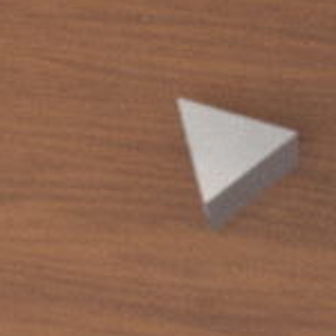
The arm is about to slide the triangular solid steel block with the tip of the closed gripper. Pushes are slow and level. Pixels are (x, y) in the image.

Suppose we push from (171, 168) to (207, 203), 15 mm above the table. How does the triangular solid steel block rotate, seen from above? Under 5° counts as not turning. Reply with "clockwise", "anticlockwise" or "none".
anticlockwise
